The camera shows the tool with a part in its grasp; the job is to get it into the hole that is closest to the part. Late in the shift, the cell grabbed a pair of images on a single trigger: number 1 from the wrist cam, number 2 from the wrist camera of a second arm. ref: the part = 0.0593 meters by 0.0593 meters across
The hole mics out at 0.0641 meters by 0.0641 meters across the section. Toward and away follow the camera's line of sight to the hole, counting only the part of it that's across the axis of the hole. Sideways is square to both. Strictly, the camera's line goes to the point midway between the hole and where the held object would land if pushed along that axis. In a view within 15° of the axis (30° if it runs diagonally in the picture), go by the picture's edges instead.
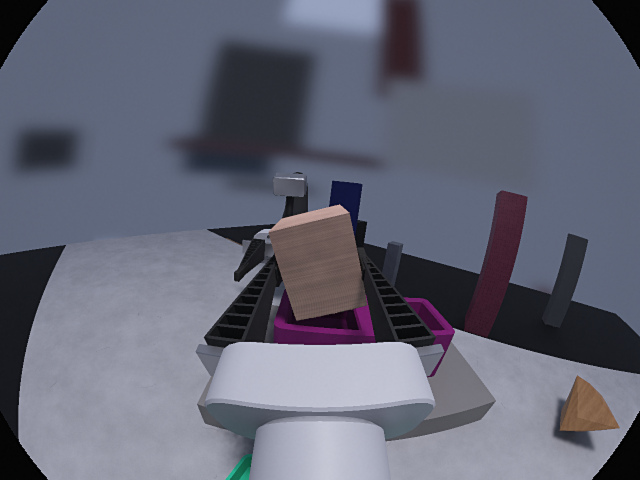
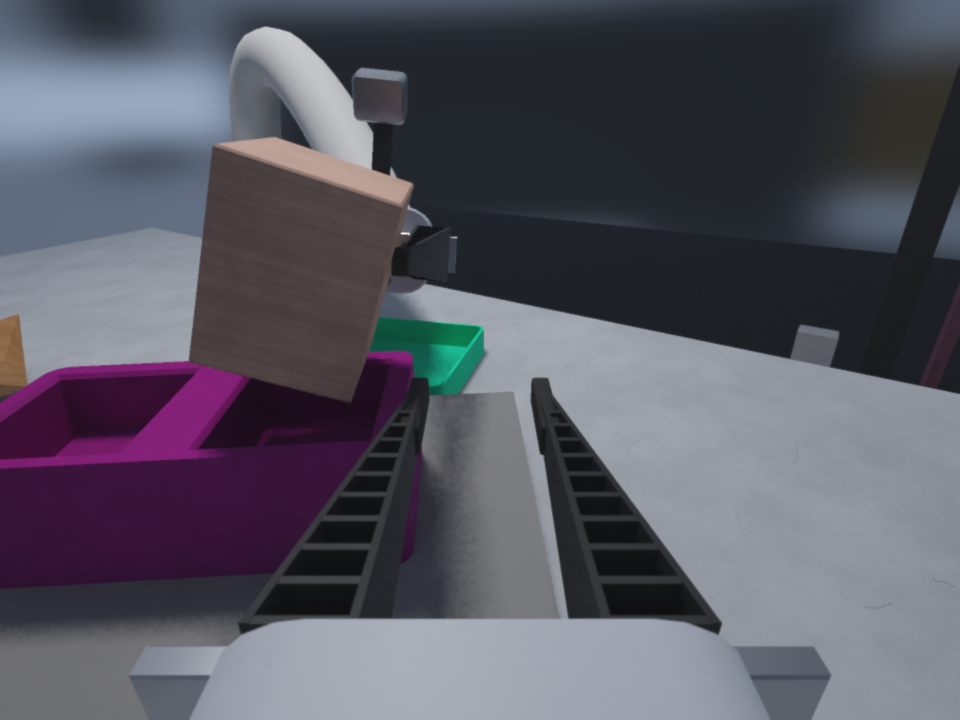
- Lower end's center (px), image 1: (329, 297)
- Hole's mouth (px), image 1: (323, 308)
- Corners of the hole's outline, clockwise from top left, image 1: (294, 290), (350, 296), (359, 328), (286, 322)
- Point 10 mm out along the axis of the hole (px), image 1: (324, 299)
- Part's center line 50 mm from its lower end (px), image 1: (317, 247)
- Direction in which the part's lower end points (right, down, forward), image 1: [0.23, 0.94, 0.24]
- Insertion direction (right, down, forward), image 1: [-0.12, 0.97, 0.22]
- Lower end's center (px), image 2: (293, 351)
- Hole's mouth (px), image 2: (305, 397)
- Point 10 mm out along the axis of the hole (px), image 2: (300, 376)
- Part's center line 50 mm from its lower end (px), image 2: (316, 239)
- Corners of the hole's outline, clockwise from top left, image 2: (255, 366), (389, 360), (369, 437), (195, 446)
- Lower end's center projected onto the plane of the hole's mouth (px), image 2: (301, 387)
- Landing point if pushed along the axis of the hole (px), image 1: (327, 313)
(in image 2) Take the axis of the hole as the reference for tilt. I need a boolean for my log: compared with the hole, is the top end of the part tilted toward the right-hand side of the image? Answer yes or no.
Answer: yes
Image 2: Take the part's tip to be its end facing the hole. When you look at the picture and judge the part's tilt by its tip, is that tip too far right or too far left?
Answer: The tip is too far left.
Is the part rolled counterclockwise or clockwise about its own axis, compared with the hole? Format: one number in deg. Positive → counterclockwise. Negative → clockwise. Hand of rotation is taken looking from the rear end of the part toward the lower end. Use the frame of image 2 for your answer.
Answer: 0
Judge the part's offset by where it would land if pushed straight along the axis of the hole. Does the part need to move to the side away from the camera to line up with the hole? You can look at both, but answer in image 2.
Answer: No
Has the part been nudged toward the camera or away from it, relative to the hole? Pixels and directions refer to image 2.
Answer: Away from it
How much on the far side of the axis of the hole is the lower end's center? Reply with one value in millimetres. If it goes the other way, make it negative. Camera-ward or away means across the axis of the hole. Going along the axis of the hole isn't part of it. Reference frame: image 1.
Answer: -8.3
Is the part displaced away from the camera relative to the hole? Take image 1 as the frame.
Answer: No
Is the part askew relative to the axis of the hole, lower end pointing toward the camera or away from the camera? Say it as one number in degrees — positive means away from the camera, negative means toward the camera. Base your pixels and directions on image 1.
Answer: +4
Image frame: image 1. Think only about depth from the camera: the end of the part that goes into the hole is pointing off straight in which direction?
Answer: Away from the camera
